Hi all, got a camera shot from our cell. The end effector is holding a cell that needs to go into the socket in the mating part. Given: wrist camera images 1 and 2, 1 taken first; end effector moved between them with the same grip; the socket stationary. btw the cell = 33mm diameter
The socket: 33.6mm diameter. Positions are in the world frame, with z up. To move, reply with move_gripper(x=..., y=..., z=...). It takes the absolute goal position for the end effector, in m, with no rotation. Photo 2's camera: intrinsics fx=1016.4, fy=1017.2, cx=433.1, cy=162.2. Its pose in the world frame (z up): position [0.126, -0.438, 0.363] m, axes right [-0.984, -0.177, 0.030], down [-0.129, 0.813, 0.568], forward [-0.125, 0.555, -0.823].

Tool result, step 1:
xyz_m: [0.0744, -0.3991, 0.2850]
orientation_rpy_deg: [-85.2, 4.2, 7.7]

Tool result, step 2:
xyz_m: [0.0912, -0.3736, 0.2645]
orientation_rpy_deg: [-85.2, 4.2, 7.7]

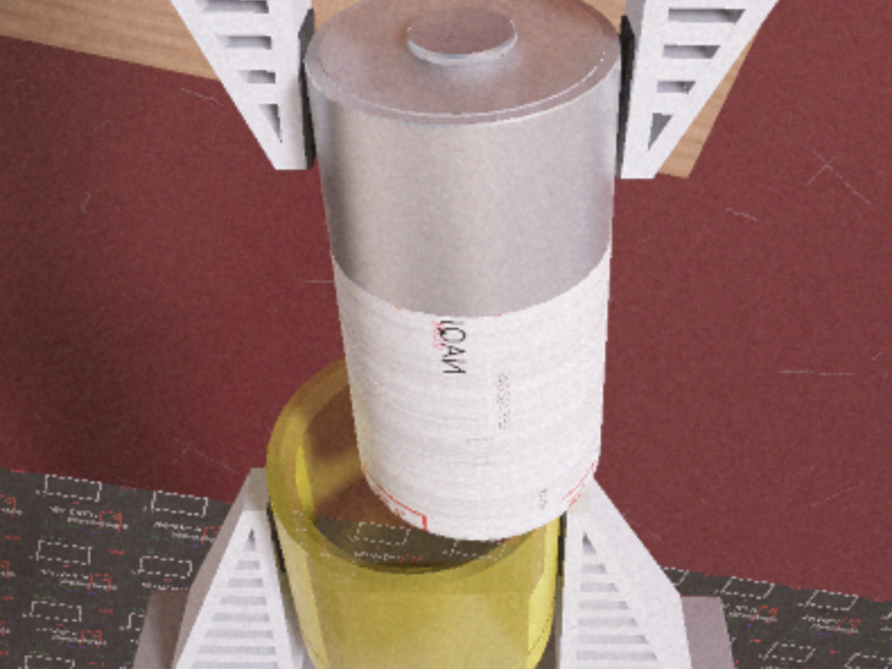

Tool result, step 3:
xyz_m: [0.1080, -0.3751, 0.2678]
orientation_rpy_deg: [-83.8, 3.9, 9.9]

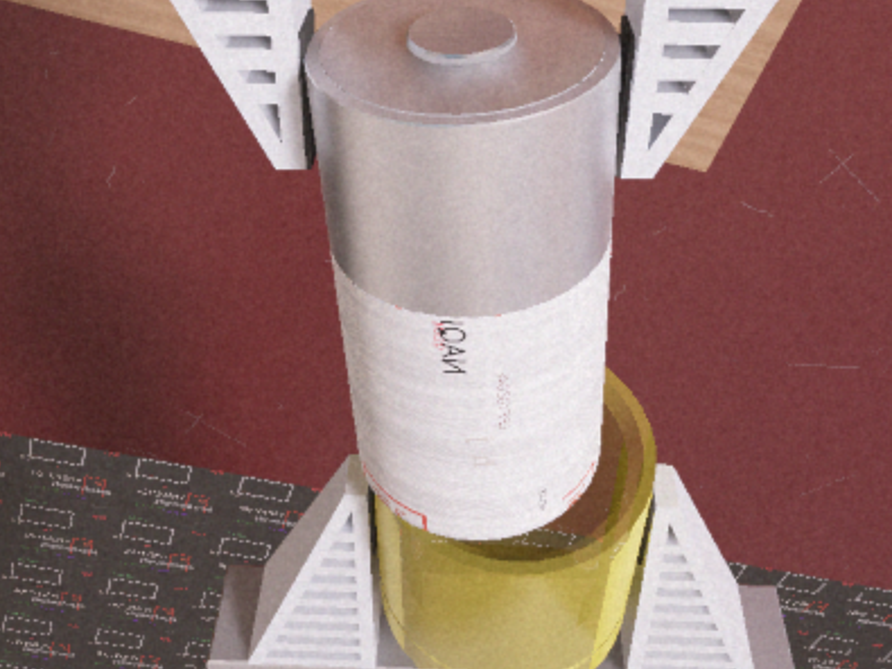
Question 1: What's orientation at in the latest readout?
[-83.8, 3.9, 9.9]
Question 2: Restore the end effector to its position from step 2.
move_gripper(x=0.0912, y=-0.3736, z=0.2645)
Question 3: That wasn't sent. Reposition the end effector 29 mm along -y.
move_gripper(x=0.1080, y=-0.4041, z=0.2678)
